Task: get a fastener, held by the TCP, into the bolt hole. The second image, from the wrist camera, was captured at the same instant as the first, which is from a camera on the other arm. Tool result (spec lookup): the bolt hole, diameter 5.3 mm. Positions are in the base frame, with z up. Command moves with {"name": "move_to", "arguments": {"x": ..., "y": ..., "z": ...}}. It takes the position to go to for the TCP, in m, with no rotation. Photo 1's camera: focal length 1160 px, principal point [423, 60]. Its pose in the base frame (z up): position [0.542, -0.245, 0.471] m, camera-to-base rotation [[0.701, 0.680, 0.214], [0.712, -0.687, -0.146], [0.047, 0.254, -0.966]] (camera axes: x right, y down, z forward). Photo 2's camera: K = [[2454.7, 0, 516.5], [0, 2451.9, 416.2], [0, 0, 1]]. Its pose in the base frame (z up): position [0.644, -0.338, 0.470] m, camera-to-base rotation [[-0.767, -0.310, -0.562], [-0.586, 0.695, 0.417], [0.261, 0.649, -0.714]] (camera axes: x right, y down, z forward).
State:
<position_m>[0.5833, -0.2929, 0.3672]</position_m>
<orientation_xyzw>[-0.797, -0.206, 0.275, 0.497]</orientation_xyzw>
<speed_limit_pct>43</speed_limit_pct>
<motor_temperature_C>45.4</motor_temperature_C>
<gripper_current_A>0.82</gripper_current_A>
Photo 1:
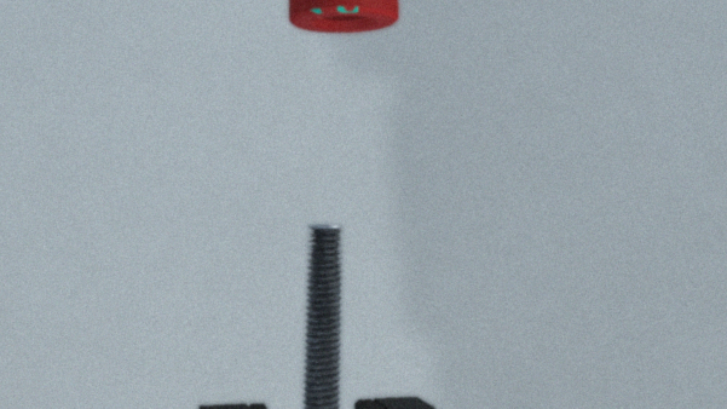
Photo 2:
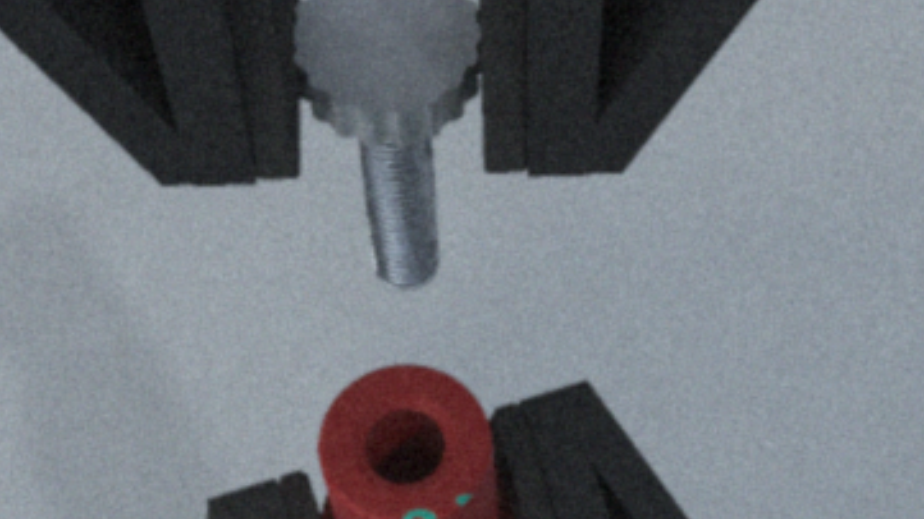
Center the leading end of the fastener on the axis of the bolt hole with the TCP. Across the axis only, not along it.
{"name": "move_to", "arguments": {"x": 0.5841, "y": -0.2903, "z": 0.3698}}
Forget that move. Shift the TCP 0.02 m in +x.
{"name": "move_to", "arguments": {"x": 0.6033, "y": -0.2929, "z": 0.3672}}
